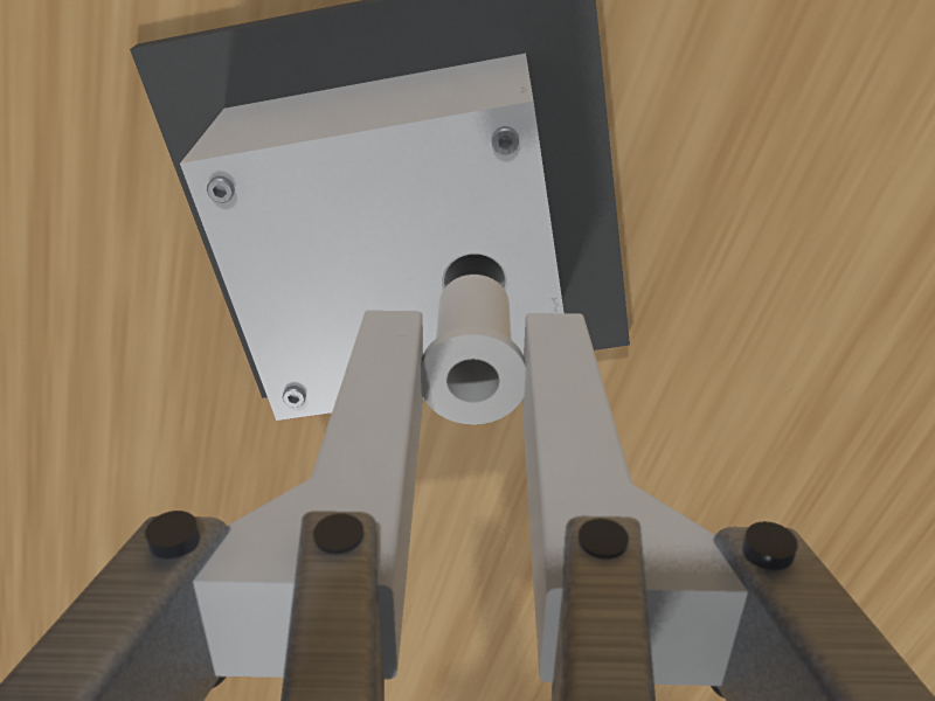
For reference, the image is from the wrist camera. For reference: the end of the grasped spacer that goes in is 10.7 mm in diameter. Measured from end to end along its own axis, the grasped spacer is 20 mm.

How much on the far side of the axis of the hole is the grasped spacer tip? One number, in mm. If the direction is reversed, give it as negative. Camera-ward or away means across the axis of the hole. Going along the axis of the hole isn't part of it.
-10
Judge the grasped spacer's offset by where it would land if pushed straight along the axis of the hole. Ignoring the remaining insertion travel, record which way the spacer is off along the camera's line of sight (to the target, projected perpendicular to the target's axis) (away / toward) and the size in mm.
Toward, 10 mm
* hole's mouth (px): (474, 282)
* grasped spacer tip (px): (474, 305)
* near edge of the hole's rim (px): (475, 255)
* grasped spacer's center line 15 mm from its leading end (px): (473, 360)
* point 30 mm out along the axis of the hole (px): (473, 375)
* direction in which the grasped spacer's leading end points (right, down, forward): [0.01, -0.54, 0.84]
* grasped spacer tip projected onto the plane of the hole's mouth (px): (475, 232)
